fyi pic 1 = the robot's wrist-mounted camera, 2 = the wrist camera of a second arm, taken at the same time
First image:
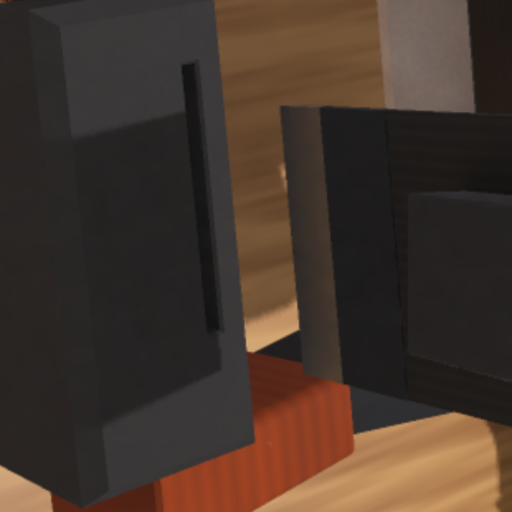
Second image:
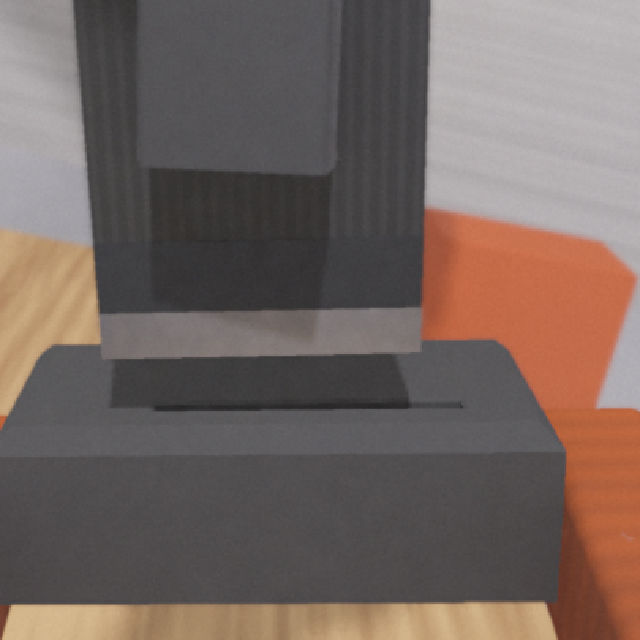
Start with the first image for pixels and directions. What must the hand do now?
Tilt the held flat cable's rear end 5° toward the viewer, pivoting on its leading end. Shift the held flat cable 0.0023 m toward the top of the picture and 0.0053 m toward the viewer. Then guide it straight in.
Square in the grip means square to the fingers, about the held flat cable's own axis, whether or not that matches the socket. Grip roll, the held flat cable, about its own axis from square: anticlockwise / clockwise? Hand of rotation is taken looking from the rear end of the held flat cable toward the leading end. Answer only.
anticlockwise
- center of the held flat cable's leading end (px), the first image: [294, 240]
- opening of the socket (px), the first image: [203, 199]
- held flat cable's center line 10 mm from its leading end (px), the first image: [398, 256]
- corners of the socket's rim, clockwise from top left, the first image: [183, 65], [196, 62], [222, 330], [209, 334]
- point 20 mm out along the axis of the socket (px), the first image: [392, 229]
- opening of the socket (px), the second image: [307, 404]
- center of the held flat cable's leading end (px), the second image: [260, 353]
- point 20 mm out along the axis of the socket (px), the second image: [306, 178]
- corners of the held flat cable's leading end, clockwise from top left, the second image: [106, 354], [416, 347], [417, 352], [104, 359]
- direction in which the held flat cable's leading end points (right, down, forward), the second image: [0.03, 0.93, 0.36]
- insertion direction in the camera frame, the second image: [0.02, 0.96, 0.28]
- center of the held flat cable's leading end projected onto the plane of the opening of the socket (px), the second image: [261, 426]
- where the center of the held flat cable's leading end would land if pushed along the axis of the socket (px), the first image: [239, 230]
